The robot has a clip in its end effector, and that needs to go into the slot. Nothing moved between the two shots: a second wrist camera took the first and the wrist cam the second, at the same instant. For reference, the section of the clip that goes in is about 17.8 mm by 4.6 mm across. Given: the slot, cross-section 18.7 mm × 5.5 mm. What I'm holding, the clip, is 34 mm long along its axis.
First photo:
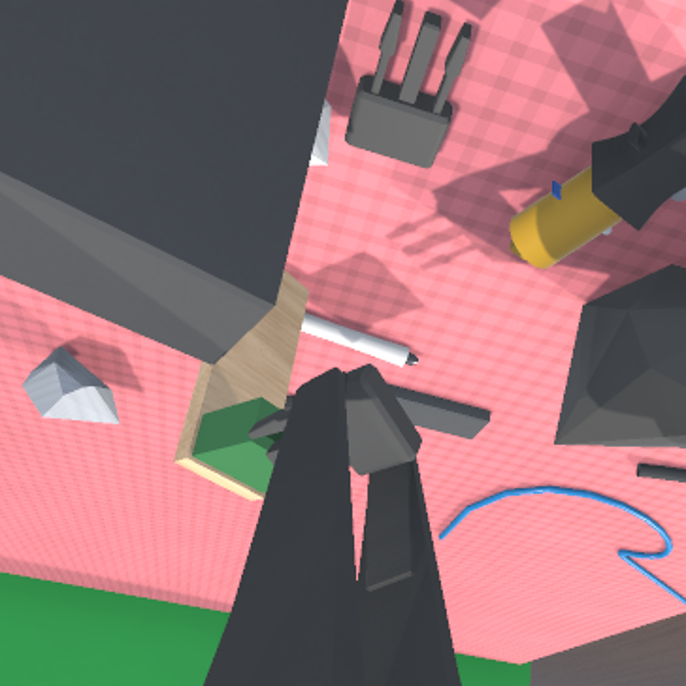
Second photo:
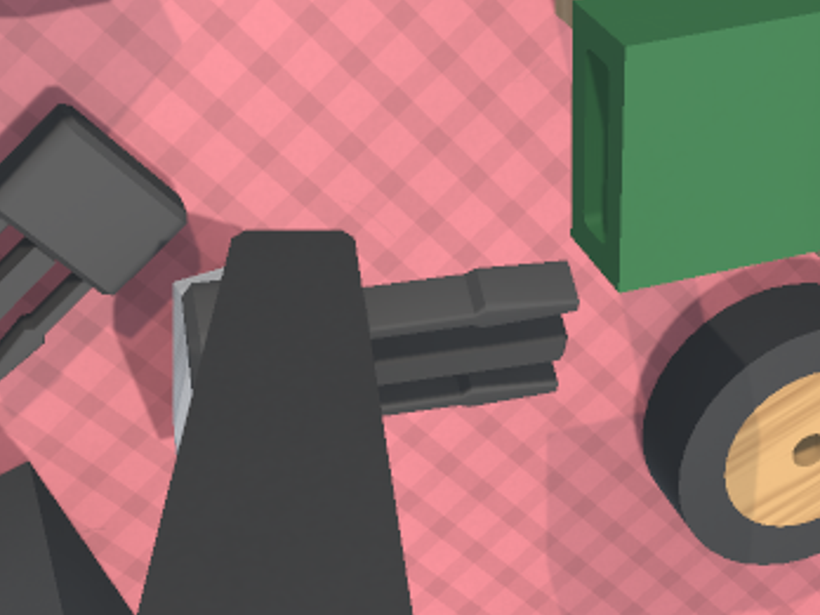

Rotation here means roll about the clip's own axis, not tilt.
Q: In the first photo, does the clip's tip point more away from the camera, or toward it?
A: away
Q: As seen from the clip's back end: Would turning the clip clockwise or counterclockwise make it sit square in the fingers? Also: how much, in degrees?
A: counterclockwise, 15°
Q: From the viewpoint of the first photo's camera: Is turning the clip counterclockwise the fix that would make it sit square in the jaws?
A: yes
